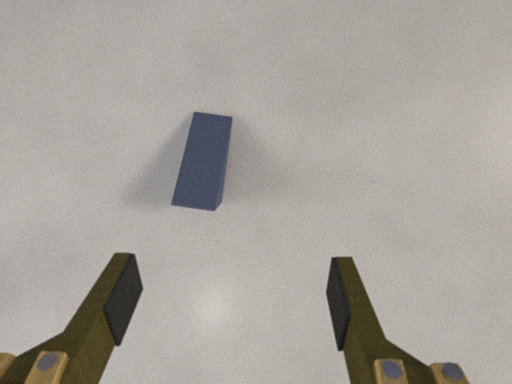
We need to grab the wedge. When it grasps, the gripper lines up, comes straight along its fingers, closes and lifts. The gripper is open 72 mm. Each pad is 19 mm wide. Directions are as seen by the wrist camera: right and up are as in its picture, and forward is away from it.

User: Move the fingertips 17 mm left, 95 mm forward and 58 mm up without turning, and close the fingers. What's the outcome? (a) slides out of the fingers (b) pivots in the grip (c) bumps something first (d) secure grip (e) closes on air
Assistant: a
